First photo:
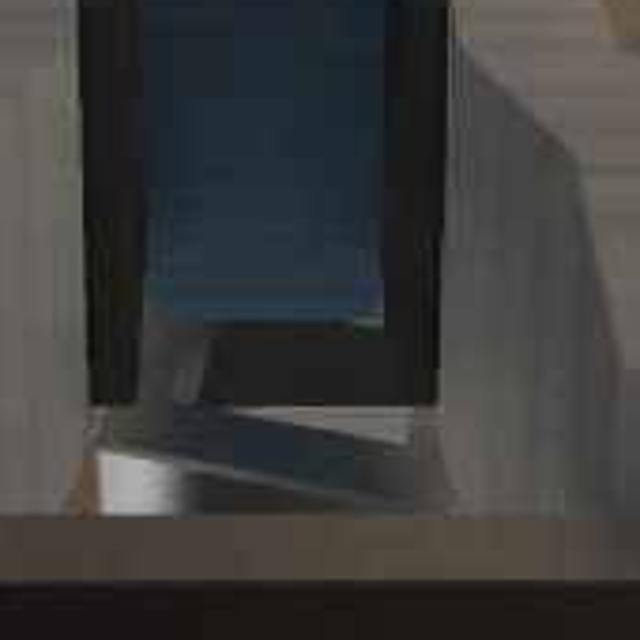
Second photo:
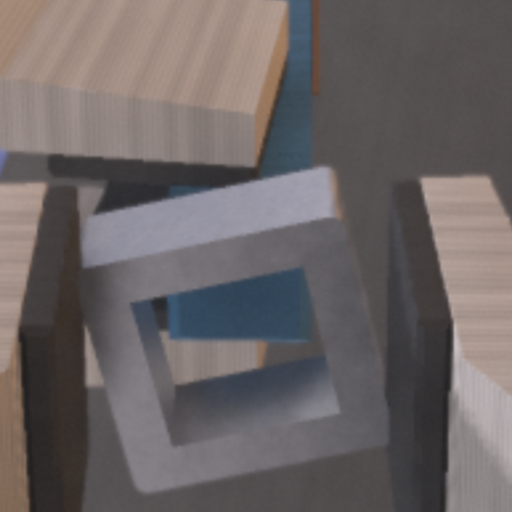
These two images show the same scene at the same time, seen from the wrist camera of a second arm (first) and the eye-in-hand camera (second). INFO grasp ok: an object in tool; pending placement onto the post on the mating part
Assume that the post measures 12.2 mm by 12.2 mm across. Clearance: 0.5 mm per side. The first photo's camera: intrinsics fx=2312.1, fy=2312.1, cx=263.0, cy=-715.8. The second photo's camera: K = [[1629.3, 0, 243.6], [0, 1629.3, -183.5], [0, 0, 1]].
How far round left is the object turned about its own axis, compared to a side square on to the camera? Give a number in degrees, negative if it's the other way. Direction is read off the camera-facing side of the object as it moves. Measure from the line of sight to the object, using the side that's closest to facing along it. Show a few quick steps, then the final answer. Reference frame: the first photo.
Across its leading end, its midline runs from (136, 289) to (488, 354)
Square to the camera, that would run from (130, 318) to (489, 324)
So it's rolled about 11° left
Final answer: 11
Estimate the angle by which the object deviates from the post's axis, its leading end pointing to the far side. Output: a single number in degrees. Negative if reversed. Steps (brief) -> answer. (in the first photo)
Leading end at (309, 321)
10 mm back along its center line: (308, 438)
If it were straight, that would be at (308, 446)
The difference has a component of 7.5 px to the far side
At about 14.61 px/mm, that's 7.5 / 14.61 = 0.5 mm
Its tail end leans asin(0.5 / 10) = 3° that way, so its leading end points to the near side
Final answer: -3
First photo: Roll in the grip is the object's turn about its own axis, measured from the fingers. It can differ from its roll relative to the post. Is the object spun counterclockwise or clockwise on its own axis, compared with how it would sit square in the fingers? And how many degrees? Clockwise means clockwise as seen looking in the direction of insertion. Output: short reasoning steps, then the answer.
Across its leading end, its midline runs from (136, 289) to (488, 354)
Square in the fingers, that would run from (129, 321) to (489, 320)
So it's rolled about 12° counterclockwise
Final answer: Counterclockwise, 12 deg
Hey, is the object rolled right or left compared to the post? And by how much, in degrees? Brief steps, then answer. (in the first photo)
Across its leading end, its midline runs from (136, 289) to (488, 354)
Matched to the post, that would run from (129, 321) to (489, 320)
So it's rolled about 12° left
Final answer: Left, 12 deg
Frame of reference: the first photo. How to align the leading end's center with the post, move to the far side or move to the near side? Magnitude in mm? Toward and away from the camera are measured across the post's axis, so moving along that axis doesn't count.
Near side, 0.1 mm
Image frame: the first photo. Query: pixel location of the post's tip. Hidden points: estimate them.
(263, 243)
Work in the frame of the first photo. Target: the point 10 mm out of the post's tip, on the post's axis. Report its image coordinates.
(263, 373)
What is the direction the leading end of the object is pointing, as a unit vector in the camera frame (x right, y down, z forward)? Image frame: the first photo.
[0.00, -0.89, -0.45]
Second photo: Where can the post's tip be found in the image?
(238, 285)
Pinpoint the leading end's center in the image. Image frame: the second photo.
(235, 300)
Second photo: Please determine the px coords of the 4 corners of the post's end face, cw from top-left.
(176, 231), (300, 233), (300, 339), (179, 337)
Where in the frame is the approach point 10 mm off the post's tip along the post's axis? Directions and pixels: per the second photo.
(233, 360)
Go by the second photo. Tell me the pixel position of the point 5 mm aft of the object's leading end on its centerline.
(236, 338)
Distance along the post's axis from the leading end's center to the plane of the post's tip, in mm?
5.9 mm
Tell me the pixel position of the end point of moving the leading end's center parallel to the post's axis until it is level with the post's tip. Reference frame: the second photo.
(238, 258)
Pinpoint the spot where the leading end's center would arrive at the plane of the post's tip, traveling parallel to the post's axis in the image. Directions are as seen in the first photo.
(310, 243)
